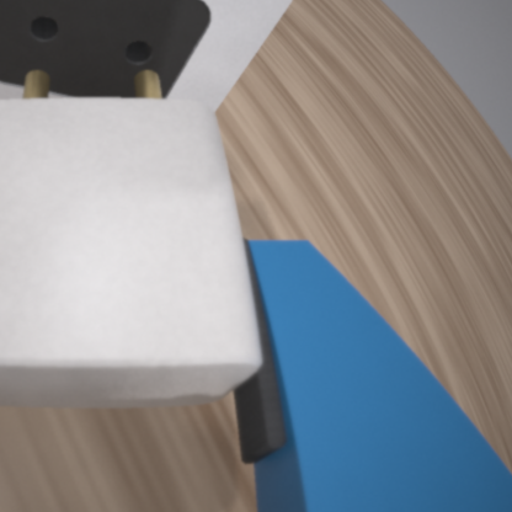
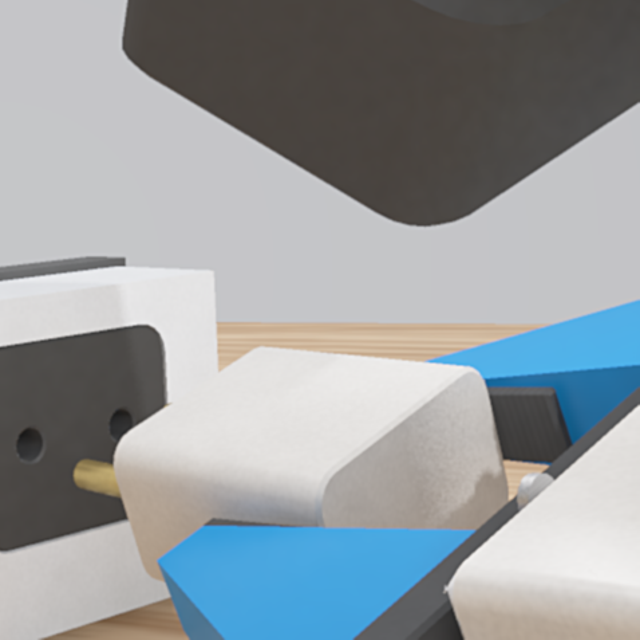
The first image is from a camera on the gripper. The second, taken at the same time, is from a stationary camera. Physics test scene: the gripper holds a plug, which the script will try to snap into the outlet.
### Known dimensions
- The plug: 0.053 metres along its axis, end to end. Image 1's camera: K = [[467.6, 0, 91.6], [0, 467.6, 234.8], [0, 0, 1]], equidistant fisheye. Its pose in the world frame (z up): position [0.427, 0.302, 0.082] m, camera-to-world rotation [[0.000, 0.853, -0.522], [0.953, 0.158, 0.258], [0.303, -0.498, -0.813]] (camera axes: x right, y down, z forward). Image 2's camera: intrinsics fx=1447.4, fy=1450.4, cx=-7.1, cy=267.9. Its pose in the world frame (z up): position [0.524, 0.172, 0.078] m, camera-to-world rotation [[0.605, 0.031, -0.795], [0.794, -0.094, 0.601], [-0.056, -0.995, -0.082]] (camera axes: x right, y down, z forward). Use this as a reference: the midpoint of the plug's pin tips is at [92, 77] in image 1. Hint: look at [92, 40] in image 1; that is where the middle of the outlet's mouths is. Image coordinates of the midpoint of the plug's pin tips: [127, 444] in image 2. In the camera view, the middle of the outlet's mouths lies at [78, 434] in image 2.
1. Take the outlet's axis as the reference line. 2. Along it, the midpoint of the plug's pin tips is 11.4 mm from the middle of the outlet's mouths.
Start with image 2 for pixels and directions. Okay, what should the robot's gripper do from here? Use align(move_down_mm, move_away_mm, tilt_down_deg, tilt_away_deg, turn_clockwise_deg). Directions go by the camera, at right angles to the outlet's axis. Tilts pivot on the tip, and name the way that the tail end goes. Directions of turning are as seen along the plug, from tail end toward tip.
align(0.0, 0.0, 0, 0, 18)
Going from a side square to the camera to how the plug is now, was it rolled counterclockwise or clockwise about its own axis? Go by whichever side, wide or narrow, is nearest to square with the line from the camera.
counterclockwise
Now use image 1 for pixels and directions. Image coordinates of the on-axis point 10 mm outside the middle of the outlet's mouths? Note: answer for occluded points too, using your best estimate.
[92, 72]
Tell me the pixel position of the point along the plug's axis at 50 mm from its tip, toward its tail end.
[92, 366]
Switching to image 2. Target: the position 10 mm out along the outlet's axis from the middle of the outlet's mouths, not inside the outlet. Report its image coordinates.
[120, 442]
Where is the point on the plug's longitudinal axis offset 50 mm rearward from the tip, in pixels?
[401, 495]
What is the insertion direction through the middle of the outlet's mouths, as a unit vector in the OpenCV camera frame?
[-0.61, -0.03, 0.80]
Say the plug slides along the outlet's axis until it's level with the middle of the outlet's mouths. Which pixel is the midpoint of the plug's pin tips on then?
[78, 434]
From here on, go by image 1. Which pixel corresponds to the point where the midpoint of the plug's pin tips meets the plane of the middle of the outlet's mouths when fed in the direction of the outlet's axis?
[92, 40]
